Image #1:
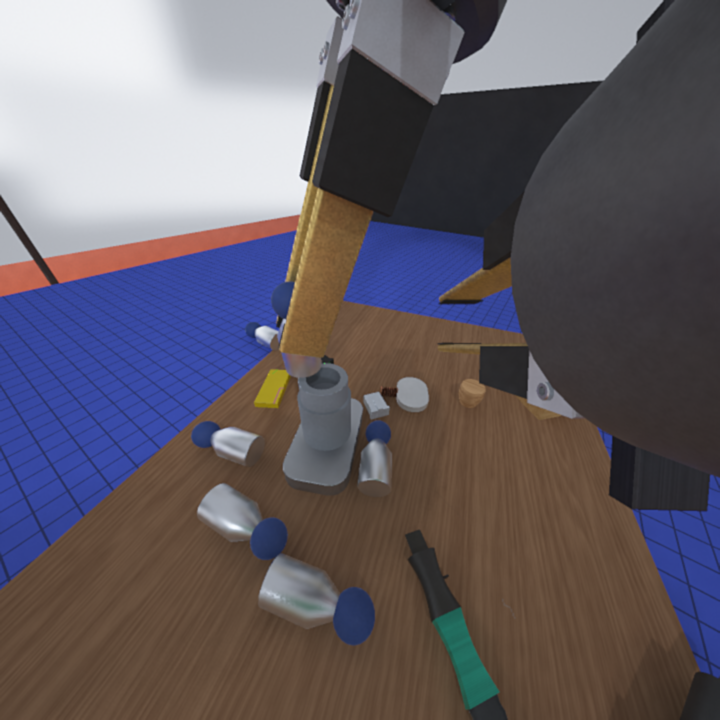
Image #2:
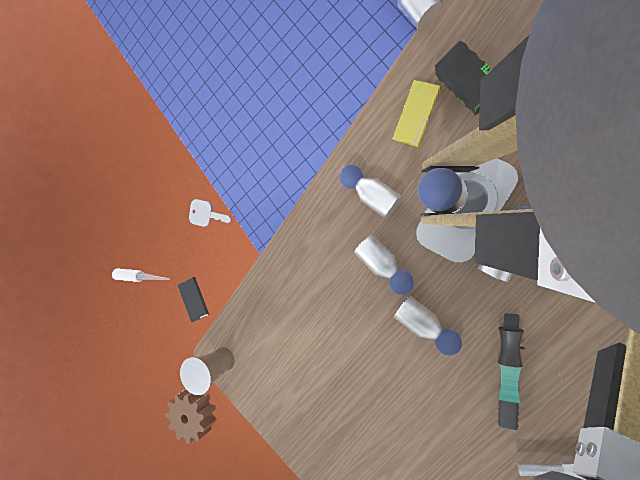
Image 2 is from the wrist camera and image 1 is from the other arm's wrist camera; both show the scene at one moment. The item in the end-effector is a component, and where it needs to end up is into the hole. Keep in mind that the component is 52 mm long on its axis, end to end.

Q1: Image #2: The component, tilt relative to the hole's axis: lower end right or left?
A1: right

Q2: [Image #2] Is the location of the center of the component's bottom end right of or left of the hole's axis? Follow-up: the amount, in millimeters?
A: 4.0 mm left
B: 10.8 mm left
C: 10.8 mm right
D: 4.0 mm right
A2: B

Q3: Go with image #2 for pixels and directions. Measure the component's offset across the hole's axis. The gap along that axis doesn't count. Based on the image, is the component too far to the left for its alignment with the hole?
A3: Yes

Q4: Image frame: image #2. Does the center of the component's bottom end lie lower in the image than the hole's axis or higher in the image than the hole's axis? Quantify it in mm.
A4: 1.7 mm higher

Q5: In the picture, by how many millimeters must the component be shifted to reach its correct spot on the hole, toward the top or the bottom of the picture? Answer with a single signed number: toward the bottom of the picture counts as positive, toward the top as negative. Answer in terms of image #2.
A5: +1.7 mm
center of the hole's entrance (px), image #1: [323, 377]
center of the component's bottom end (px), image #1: [304, 366]
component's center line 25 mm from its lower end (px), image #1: [296, 331]
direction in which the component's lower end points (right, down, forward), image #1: [0.03, 0.79, 0.62]
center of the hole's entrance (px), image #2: [467, 199]
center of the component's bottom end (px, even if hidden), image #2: [447, 195]
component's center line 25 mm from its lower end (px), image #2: [443, 192]
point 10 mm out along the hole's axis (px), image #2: [468, 198]
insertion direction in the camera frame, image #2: [0.36, -0.05, 0.93]
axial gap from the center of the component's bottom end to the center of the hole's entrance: 10.4 mm
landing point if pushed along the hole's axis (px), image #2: [447, 196]
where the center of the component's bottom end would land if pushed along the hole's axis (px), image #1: [305, 379]
